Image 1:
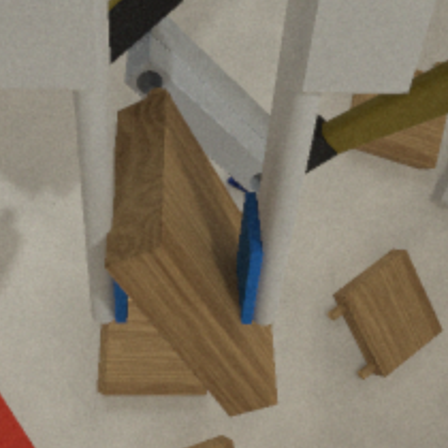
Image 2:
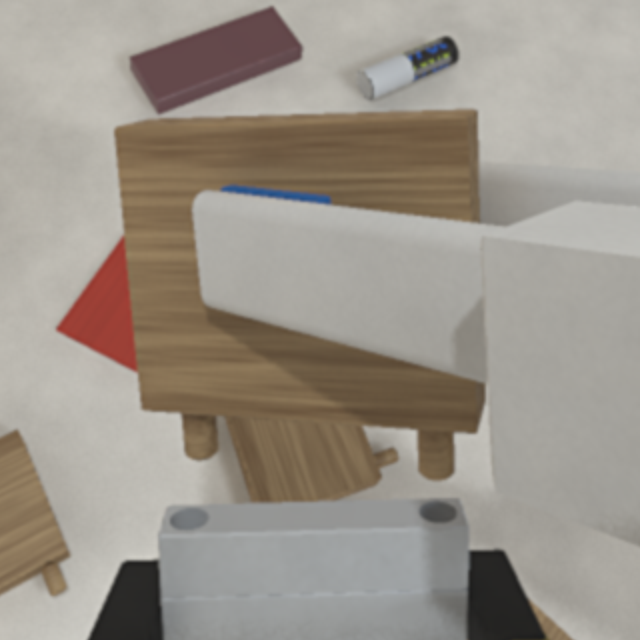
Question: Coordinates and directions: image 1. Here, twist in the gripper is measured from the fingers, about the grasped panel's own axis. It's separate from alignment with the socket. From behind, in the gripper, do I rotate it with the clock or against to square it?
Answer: with

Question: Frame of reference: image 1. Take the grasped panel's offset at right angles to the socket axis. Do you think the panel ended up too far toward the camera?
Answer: No

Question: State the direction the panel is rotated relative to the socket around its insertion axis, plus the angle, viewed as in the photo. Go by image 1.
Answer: clockwise, 18°

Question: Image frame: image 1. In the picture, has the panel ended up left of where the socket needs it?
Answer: Yes

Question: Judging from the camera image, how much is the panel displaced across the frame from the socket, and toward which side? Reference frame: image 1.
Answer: 2.4 mm toward the left

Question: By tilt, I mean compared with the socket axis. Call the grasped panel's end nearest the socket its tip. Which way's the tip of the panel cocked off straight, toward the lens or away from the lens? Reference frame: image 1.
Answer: Toward
